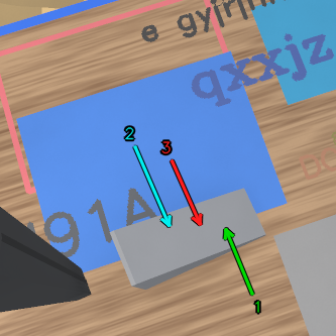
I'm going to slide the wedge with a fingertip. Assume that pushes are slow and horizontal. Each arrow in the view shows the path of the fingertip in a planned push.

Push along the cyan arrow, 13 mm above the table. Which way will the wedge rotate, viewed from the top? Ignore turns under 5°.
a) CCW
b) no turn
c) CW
b
